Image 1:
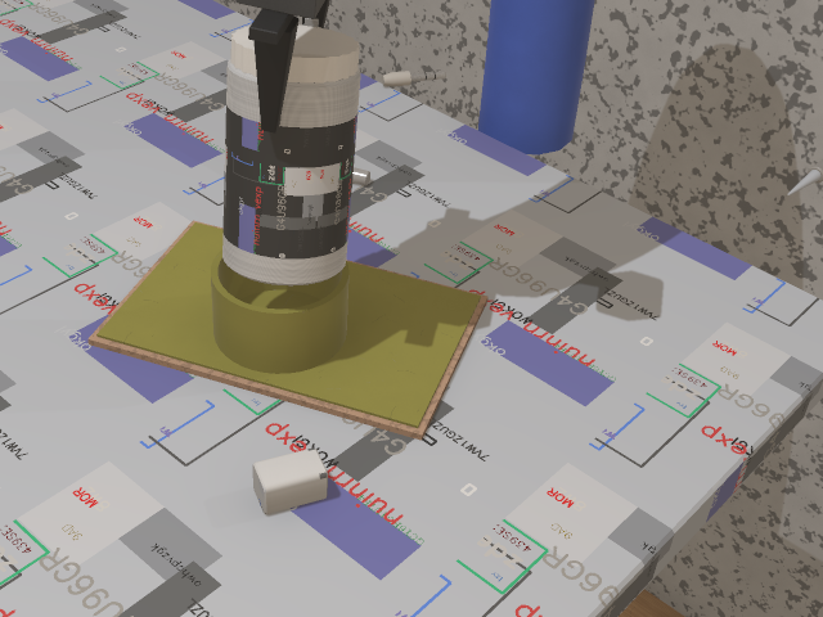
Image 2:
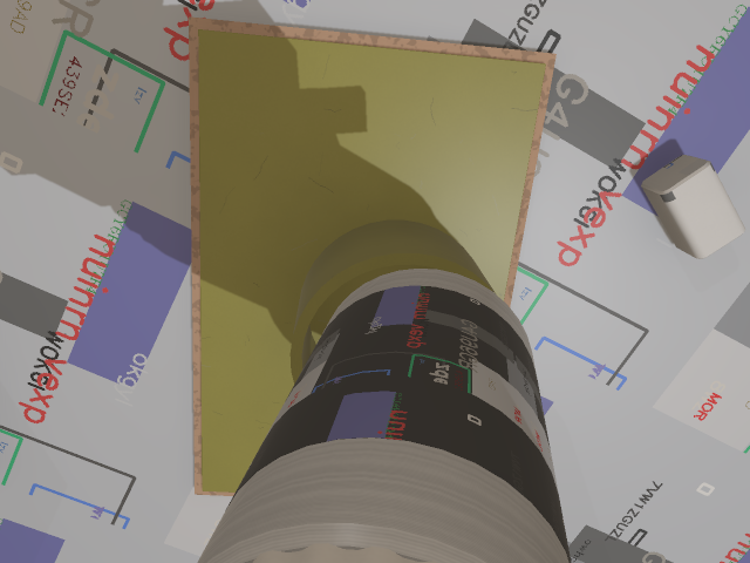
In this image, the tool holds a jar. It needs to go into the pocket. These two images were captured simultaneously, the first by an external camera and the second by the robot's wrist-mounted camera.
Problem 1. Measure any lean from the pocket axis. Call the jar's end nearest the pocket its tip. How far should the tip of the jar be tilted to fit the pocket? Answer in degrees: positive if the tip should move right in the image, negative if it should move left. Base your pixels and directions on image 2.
-12°
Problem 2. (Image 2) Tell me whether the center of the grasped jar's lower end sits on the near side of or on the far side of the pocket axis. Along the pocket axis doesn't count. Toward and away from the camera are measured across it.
Near side
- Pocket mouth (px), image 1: (280, 270)
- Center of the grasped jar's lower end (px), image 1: (284, 259)
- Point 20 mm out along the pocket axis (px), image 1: (280, 240)
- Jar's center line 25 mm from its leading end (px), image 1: (286, 216)
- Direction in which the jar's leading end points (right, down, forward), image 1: [-0.10, 0.89, 0.45]
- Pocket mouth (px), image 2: (403, 360)
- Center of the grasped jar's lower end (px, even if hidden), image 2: (424, 365)
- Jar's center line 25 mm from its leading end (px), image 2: (417, 409)
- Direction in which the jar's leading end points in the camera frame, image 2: [0.16, -0.36, 0.92]
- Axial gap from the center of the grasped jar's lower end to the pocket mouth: 11.8 mm
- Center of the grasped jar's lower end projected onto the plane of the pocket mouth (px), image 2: (420, 348)
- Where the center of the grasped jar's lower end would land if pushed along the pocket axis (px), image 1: (284, 277)
